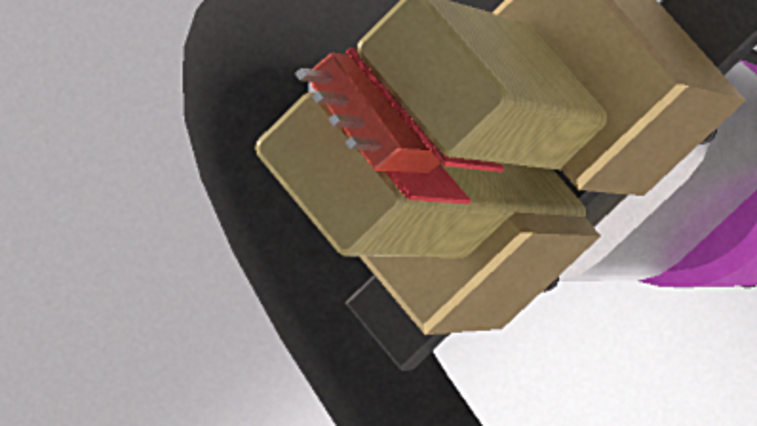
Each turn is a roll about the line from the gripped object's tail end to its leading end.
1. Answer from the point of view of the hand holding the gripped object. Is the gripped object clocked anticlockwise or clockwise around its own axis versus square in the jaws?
Anticlockwise
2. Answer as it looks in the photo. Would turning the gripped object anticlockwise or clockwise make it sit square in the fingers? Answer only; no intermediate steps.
Anticlockwise
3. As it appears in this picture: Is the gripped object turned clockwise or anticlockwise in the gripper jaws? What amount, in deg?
Clockwise, 5°
